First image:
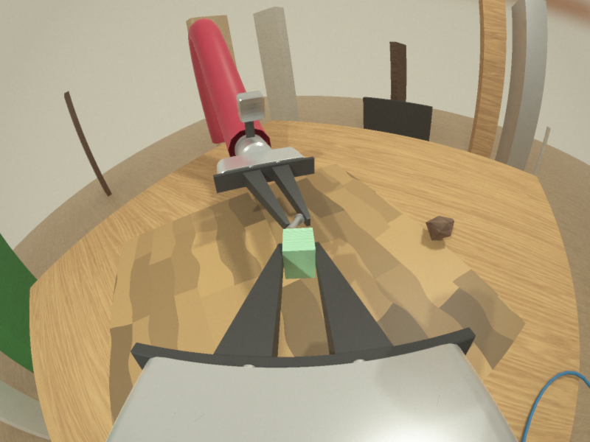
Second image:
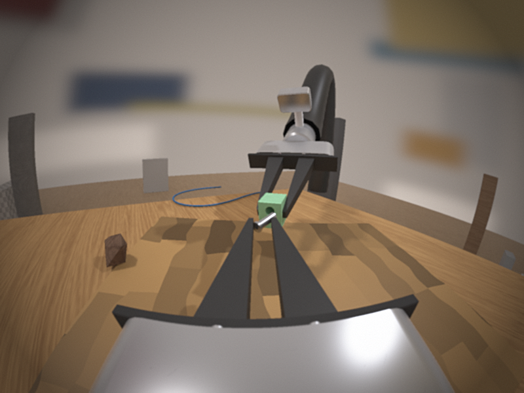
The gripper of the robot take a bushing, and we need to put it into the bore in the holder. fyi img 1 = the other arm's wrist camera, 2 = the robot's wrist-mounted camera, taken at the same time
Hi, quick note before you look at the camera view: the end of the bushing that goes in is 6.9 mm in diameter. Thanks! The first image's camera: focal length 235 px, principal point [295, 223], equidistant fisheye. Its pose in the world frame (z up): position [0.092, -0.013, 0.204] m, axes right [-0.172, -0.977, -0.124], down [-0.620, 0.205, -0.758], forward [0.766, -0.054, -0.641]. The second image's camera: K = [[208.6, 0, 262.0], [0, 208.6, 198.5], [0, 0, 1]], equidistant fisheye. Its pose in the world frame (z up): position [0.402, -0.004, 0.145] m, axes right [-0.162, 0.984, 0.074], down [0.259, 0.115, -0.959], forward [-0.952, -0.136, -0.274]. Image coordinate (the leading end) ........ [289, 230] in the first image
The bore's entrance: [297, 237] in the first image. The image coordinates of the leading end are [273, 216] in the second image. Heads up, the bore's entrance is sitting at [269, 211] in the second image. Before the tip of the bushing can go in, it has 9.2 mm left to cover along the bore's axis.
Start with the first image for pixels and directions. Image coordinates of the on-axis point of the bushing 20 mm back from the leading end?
[299, 219]

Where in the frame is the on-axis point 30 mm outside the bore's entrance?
[296, 216]

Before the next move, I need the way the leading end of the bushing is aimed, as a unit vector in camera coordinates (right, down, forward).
[-0.39, 0.45, -0.81]

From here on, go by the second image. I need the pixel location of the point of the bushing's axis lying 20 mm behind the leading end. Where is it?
[258, 226]

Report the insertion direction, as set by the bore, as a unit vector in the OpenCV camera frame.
[0.31, -0.35, 0.89]

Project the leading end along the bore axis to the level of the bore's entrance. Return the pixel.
[276, 211]

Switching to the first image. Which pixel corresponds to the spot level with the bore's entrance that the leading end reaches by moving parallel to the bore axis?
[289, 237]

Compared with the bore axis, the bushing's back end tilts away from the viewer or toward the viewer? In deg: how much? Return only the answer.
Away, 5 deg

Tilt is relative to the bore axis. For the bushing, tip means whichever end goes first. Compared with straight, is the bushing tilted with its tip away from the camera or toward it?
It's tilted with its tip toward the camera.

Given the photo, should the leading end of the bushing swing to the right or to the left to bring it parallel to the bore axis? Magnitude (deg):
Right, 24 deg

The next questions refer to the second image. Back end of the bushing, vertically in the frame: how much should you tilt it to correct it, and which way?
6°, up
